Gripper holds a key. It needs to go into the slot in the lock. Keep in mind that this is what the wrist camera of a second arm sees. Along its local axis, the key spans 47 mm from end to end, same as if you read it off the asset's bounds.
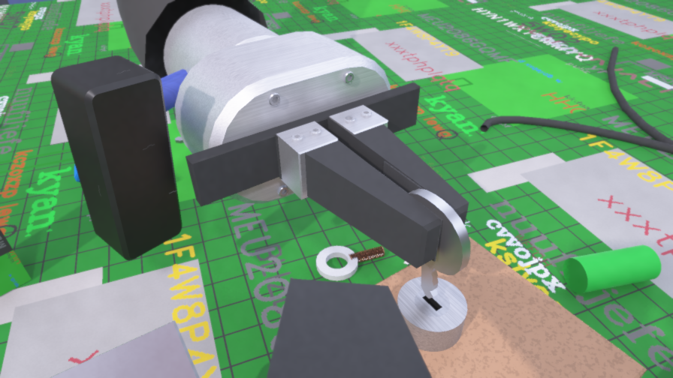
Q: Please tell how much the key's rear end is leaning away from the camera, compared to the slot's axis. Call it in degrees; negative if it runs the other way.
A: -4
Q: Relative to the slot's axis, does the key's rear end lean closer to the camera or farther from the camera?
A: Closer
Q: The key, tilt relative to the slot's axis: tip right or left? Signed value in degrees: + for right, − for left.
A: 4
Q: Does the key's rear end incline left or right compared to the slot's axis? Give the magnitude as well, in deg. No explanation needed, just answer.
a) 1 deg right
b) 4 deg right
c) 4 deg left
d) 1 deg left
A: c
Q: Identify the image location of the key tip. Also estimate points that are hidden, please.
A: [429, 295]
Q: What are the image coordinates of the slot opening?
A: [432, 302]
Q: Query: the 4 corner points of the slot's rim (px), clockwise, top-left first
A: [421, 297], [428, 293], [442, 307], [436, 311]
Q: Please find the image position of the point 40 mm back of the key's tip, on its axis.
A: [434, 216]
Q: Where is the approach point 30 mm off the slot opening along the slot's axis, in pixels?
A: [443, 243]
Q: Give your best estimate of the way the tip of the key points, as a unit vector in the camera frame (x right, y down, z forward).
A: [0.10, 0.76, 0.64]
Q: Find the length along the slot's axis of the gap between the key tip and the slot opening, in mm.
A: 2.8 mm
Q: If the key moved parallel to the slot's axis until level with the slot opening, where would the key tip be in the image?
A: [428, 300]
